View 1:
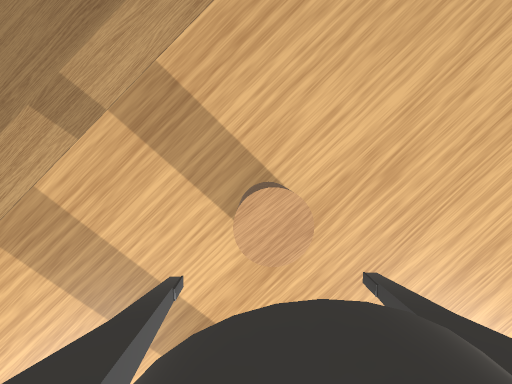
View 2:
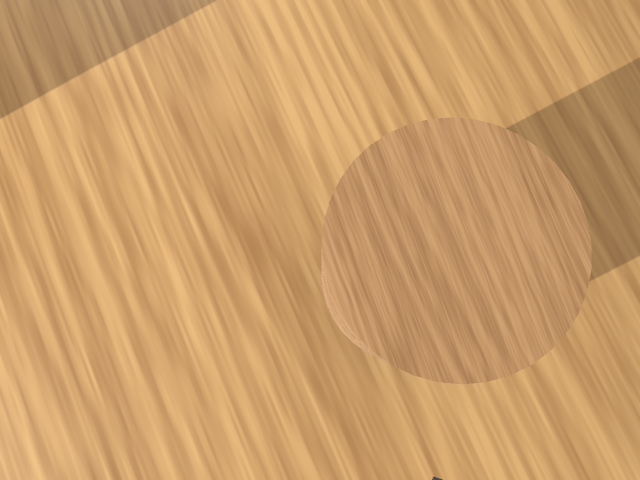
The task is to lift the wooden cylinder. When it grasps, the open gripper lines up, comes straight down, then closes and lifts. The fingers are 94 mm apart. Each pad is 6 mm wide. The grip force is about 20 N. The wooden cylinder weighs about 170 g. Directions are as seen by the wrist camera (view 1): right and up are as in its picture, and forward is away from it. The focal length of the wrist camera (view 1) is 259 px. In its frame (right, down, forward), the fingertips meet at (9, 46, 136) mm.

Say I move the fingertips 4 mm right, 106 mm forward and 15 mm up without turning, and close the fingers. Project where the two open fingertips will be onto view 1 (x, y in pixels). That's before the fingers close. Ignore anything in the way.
(220, 225) and (320, 223)

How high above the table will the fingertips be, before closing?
55 mm

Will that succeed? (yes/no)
yes

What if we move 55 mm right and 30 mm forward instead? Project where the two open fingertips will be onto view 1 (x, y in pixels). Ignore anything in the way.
(282, 264) and (428, 261)

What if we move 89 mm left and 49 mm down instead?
(12, 374) and (192, 369)

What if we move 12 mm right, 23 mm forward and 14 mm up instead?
(213, 244) and (366, 242)

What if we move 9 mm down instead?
(183, 298) and (362, 295)

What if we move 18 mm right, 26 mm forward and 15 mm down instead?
(224, 290) and (374, 287)

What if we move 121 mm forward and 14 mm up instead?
(217, 225) and (312, 223)
